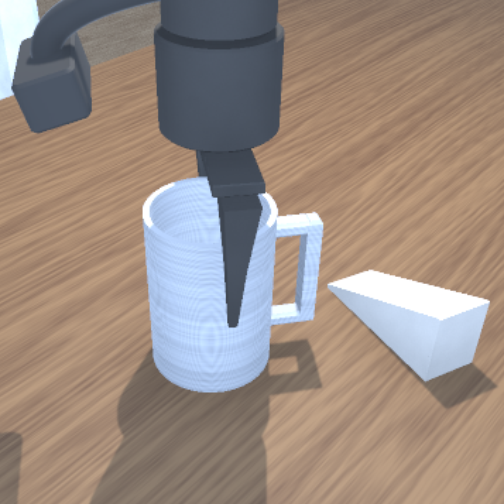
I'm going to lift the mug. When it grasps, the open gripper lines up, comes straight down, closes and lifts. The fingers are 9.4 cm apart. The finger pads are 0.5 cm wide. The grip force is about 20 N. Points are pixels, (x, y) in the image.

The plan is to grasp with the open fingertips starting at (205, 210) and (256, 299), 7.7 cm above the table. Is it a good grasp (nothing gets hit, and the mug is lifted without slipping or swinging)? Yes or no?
Yes
